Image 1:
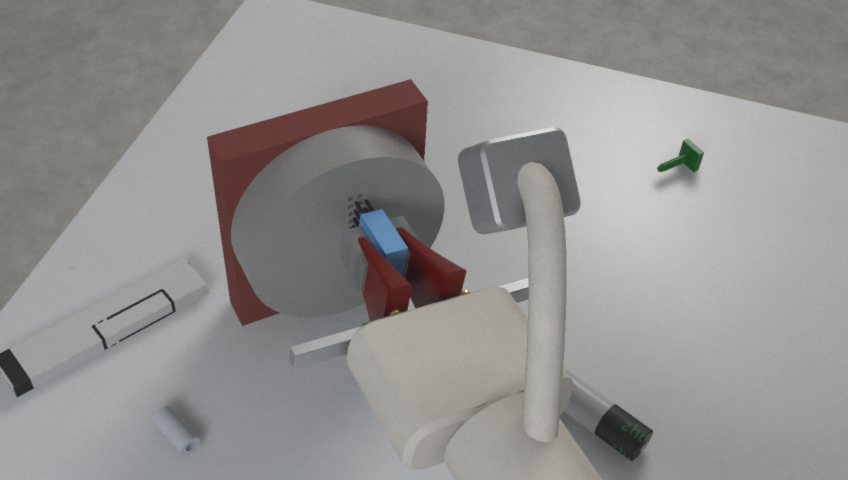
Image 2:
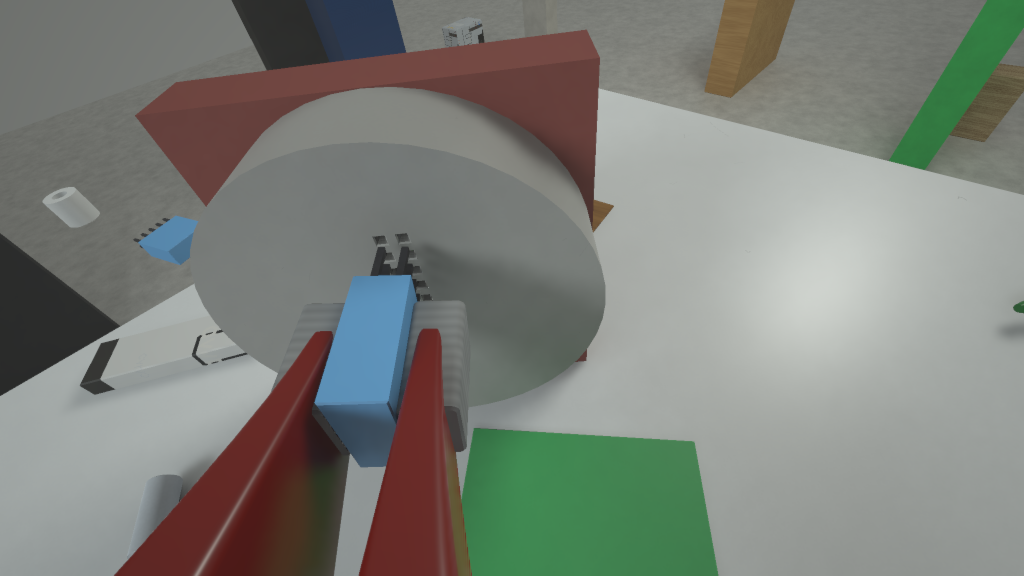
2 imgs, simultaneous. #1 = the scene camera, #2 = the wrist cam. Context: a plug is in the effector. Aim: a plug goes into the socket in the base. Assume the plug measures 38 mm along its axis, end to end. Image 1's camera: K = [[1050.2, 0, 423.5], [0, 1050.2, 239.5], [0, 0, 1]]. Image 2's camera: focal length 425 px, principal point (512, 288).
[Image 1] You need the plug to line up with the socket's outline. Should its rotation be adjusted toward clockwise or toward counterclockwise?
It should be adjusted toward counterclockwise.
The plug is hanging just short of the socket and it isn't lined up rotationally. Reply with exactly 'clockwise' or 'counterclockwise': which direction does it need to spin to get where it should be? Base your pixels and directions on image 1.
counterclockwise
